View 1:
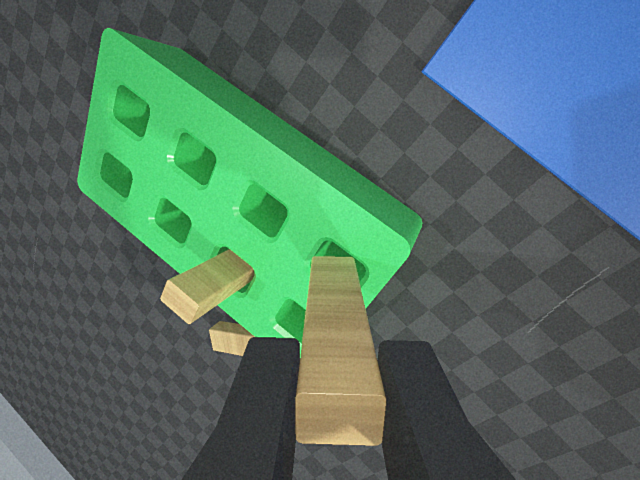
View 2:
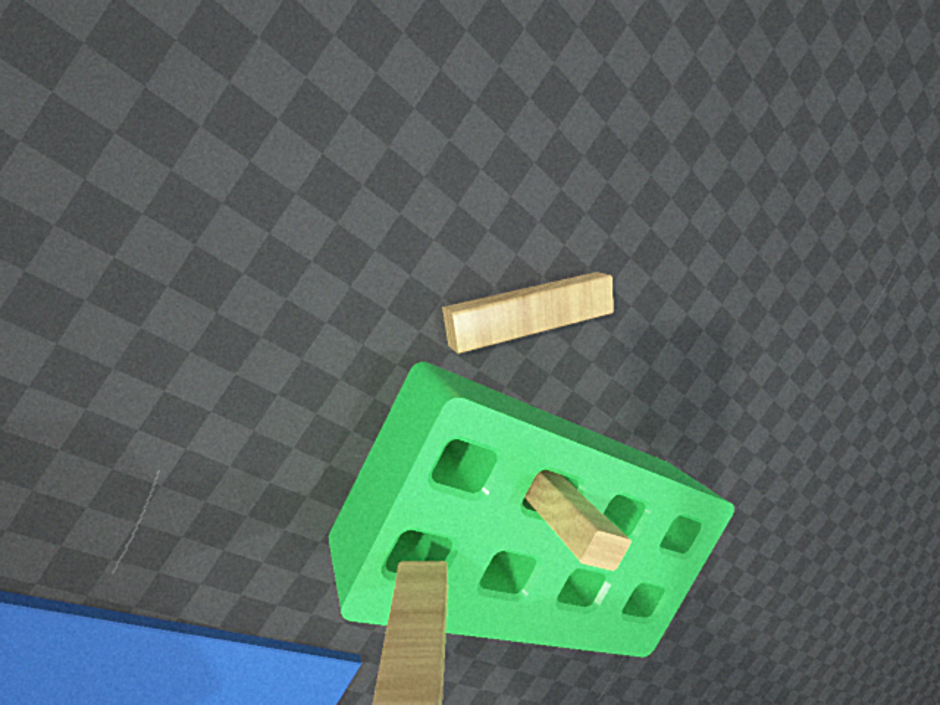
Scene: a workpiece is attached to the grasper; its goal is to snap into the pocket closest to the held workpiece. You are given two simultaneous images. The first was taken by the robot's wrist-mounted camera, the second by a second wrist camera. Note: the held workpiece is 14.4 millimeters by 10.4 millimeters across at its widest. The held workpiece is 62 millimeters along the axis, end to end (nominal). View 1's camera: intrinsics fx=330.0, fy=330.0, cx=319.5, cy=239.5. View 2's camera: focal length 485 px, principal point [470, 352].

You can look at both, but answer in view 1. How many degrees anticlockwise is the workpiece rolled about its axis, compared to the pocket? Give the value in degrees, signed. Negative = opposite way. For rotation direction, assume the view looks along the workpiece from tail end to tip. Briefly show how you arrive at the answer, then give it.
Across its tip, its midline runs from [311, 270] to [353, 271]
Matched to the pocket, that would run from [314, 260] to [350, 281]
So it's rolled about 30° anticlockwise
So: +30

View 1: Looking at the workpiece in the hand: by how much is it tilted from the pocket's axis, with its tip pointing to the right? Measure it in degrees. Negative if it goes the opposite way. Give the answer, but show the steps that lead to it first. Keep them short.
Tip at [332, 270]
50 mm back along its center line: [337, 370]
If it were straight, that would be at [248, 360]
The difference has a component of 84.6 px to the right
At about 4.6 px/mm, that's 84.6 / 4.6 = 18.4 mm
Its tail end leans asin(18.4 / 50) = 22° that way, so its tip points to the left
So: -22

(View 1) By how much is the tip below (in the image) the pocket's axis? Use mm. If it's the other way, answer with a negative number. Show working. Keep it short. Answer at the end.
Tip at [332, 270], pocket at [335, 269]
Gap along the axis ≈ 5.3 mm
Pushed straight in, it lands at [337, 265]
Its miss has a component of 4.5 px toward the top of the picture
Scale that way ≈ 2.6 px/mm
Offset = 4.5 / 2.6 = 1.7 mm
So: -1.7
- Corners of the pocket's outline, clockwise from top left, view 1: [324, 238], [368, 270], [345, 300], [304, 268]
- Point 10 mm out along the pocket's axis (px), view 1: [324, 280]
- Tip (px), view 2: [423, 575]
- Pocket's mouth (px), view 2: [421, 558]
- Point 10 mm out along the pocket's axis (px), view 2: [431, 581]
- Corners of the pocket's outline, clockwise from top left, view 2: [405, 531], [458, 543], [436, 583], [383, 574]
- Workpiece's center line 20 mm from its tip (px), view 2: [416, 634]
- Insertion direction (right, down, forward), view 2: [-0.37, -0.28, 0.89]
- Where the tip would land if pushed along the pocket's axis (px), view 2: [418, 563]

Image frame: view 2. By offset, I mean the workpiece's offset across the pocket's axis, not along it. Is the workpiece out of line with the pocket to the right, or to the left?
left

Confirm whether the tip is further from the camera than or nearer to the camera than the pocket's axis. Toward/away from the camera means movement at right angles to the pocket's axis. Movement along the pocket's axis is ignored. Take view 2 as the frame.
Further
